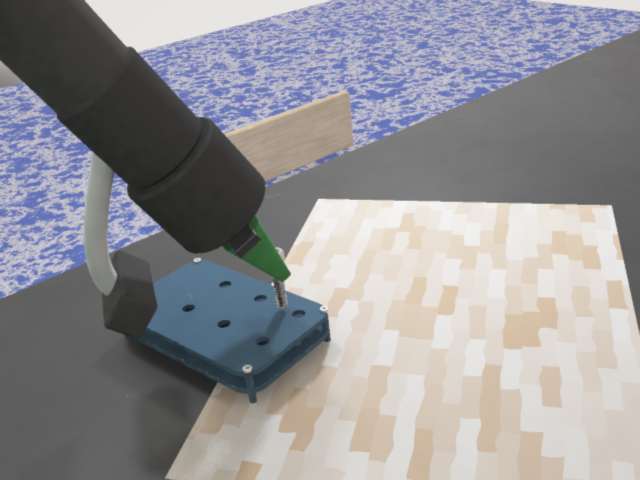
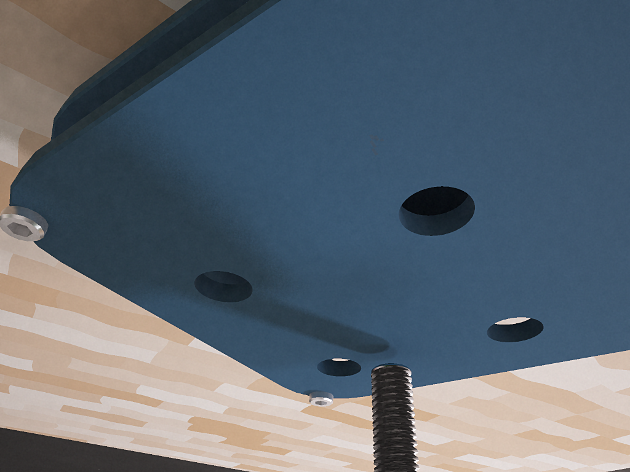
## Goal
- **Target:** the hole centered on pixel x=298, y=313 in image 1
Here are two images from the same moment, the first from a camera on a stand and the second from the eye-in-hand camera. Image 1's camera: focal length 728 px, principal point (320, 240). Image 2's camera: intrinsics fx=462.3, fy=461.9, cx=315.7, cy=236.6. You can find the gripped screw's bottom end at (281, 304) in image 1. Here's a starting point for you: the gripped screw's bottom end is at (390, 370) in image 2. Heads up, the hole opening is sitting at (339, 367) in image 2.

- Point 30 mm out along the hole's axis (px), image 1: (293, 277)
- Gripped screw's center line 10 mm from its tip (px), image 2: (393, 423)
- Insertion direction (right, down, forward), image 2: [0.05, -0.78, 0.62]
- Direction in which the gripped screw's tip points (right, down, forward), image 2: [0.05, -0.78, 0.62]
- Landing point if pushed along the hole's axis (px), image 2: (389, 352)
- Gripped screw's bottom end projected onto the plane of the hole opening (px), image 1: (282, 309)
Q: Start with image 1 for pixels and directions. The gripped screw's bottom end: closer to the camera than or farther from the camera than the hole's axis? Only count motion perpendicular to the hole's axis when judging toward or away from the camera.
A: Farther
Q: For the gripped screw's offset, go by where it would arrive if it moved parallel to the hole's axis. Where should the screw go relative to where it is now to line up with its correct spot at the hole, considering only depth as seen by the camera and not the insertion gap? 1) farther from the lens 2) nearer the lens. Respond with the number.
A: 2
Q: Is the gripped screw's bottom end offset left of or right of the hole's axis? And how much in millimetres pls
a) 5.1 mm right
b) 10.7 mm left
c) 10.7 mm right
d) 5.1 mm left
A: b
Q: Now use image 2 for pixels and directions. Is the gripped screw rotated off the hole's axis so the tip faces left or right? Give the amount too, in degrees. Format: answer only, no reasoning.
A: 0 deg
